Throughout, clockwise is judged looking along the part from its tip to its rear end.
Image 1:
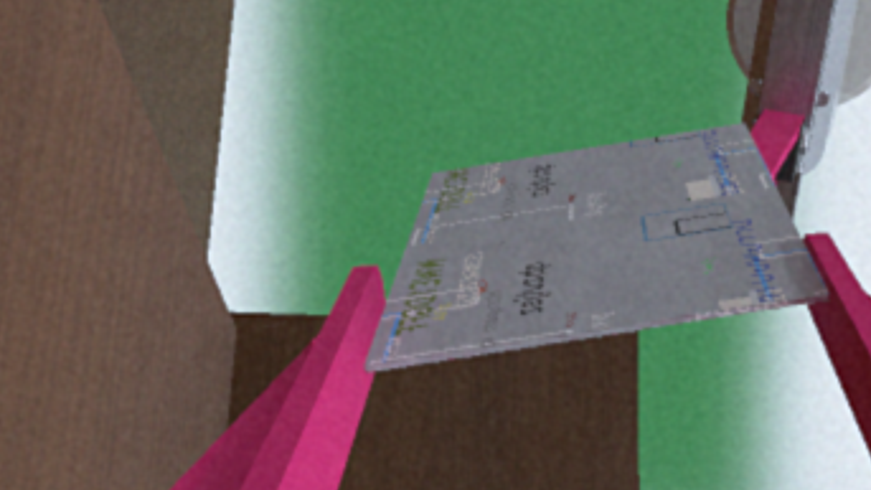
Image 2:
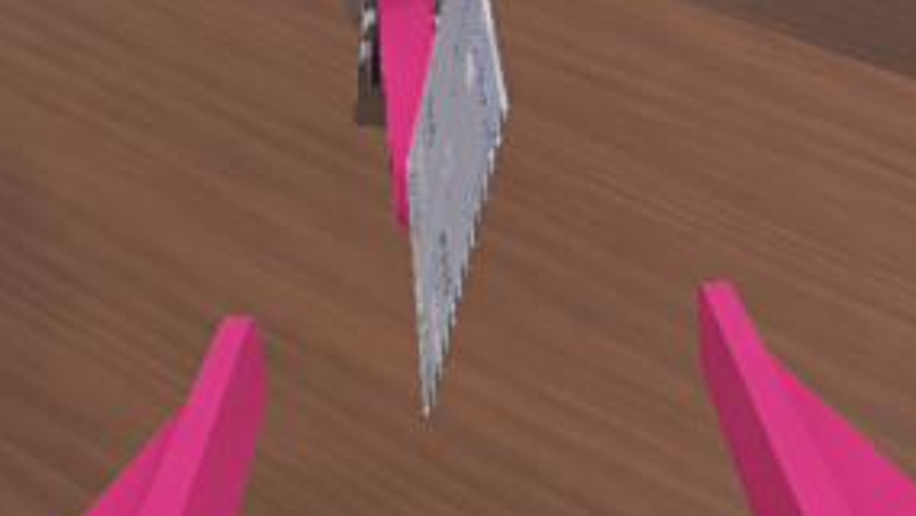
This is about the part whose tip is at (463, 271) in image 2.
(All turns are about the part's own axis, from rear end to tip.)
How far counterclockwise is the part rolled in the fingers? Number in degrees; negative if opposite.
-5
